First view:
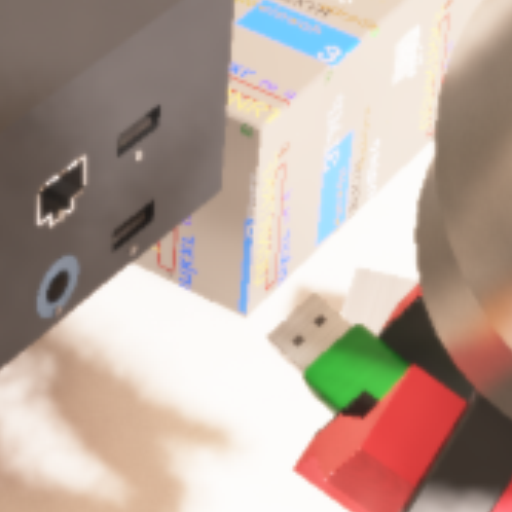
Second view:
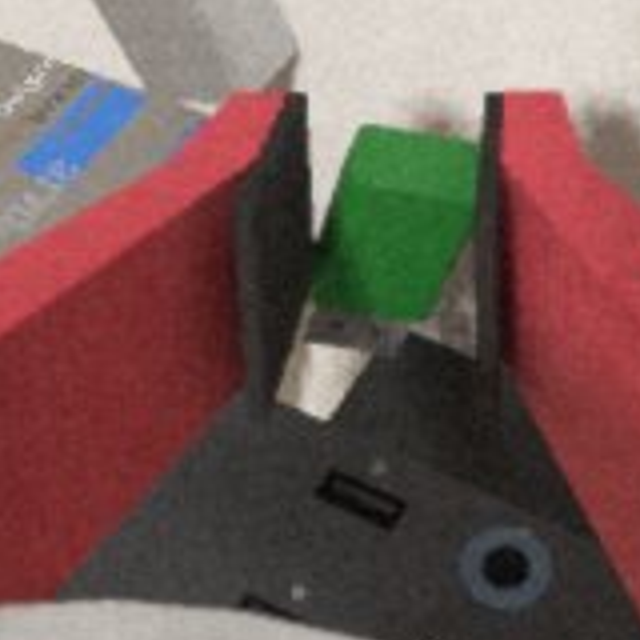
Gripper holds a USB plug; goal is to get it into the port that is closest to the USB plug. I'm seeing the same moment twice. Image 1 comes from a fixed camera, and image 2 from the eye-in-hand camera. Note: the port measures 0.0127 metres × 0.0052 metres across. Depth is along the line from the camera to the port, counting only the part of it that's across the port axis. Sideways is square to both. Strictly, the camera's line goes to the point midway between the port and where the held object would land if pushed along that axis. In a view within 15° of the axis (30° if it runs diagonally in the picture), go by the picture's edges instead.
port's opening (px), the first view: [133, 225]
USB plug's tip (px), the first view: [293, 320]
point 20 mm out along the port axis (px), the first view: [222, 272]
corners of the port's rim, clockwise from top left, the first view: [113, 231], [154, 198], [153, 220], [111, 253]
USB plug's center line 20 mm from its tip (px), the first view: [364, 384]
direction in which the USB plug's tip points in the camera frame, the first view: [-0.54, -0.39, 0.75]
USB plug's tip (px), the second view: [349, 333]
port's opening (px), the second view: [360, 499]
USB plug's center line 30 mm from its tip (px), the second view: [402, 209]
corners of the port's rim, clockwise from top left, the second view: [330, 466], [409, 503], [390, 532], [311, 495]
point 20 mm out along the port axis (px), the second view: [349, 418]
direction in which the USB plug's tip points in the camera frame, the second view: [-0.23, 0.51, 0.83]
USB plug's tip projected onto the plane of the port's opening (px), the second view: [369, 485]
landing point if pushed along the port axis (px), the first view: [132, 236]
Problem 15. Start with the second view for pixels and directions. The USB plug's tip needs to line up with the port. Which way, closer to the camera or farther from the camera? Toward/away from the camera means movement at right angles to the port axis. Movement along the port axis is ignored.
closer
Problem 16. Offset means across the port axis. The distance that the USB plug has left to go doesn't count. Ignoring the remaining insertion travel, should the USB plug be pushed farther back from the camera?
No.
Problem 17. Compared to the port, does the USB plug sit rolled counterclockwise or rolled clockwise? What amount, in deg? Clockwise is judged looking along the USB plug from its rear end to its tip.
counterclockwise, 26°
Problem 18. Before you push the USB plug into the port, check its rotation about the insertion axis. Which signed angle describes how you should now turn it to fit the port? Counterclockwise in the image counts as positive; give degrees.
-26°
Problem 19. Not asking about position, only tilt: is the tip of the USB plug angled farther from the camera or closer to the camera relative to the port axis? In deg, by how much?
farther, 12°
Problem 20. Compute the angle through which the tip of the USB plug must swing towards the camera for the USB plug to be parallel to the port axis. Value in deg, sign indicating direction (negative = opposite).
12
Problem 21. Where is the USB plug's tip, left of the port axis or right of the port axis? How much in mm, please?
right, 1 mm
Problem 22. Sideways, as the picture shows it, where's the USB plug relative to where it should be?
Too far right
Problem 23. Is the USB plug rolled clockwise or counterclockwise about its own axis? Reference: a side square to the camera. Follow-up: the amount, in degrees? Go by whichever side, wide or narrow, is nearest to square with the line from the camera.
counterclockwise, 16°
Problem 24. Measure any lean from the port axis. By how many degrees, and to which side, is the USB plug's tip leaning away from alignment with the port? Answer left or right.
14 degrees, left
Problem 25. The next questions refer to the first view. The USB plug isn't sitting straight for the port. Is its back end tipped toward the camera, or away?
Toward
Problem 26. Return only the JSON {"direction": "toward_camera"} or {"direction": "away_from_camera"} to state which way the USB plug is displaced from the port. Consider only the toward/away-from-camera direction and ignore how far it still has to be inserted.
{"direction": "away_from_camera"}
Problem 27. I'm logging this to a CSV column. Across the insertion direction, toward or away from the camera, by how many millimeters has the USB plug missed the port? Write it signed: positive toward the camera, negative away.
-2
